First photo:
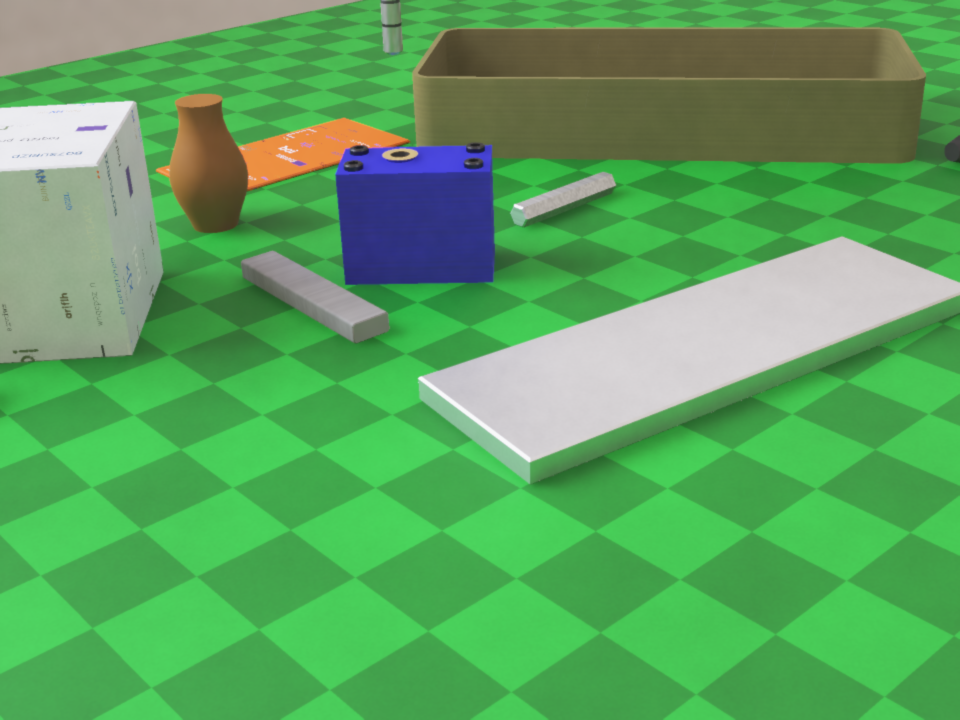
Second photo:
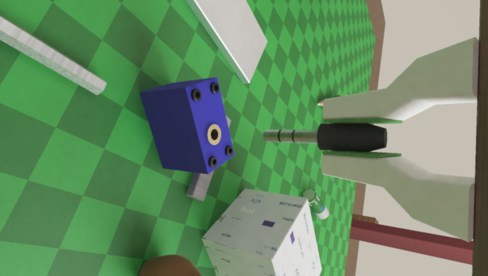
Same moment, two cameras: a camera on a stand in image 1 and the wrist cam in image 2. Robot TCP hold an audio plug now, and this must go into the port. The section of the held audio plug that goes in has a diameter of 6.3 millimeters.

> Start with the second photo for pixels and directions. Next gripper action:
It's lined up and straight, so slide it straight in.
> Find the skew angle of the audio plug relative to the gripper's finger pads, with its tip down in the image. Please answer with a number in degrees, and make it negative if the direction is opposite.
0
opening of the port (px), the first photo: [400, 154]
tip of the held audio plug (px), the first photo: [393, 53]
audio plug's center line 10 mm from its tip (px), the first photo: [391, 22]
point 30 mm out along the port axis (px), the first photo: [394, 67]
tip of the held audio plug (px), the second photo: [265, 135]
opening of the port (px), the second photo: [214, 134]
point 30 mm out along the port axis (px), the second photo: [257, 135]
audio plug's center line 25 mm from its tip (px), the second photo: [311, 136]
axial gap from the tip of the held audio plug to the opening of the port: 34.6 mm
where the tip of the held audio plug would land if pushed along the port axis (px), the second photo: [214, 134]
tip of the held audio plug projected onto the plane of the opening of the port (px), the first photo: [400, 154]
